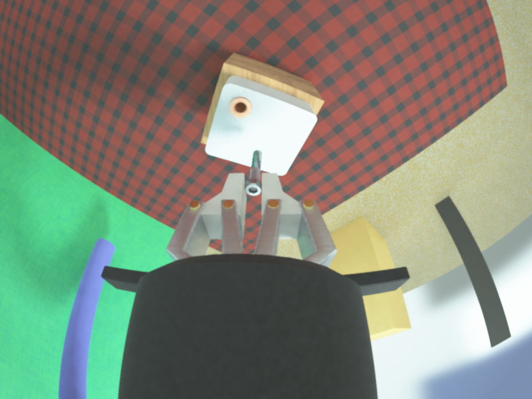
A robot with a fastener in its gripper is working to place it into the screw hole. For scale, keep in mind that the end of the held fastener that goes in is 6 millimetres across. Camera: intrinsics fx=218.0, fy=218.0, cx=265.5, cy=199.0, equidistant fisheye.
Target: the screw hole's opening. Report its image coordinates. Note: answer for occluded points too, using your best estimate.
(240, 108)

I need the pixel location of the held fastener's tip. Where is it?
(257, 153)

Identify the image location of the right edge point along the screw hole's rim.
(246, 108)

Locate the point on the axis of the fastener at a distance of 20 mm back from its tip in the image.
(255, 174)

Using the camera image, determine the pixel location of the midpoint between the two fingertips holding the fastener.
(253, 186)

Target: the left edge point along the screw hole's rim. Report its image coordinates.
(234, 107)

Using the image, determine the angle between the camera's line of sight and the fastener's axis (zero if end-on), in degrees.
37

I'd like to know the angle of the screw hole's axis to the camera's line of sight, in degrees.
23

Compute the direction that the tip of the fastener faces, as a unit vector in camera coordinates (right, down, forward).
[0.05, -0.75, 0.66]

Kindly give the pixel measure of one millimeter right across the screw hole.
1.5

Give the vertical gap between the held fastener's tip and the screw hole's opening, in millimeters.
20.1

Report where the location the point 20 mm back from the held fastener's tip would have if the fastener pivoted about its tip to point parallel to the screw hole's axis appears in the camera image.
(257, 173)

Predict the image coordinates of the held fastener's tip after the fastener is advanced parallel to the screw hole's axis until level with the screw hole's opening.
(258, 137)

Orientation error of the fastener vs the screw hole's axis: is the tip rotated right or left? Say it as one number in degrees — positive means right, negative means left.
3

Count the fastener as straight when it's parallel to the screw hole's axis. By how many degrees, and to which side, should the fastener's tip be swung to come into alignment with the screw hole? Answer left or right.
3 degrees, left

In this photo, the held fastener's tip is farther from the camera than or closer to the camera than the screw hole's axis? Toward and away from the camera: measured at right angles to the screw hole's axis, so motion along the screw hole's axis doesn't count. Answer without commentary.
farther

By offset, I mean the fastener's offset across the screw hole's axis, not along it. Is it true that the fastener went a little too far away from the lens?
Yes

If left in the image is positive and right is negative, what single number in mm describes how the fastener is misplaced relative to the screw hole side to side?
-14.5 mm

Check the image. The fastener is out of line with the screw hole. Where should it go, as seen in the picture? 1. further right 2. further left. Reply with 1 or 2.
2

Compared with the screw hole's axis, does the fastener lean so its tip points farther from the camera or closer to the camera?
closer

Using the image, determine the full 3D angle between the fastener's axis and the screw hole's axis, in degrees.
4
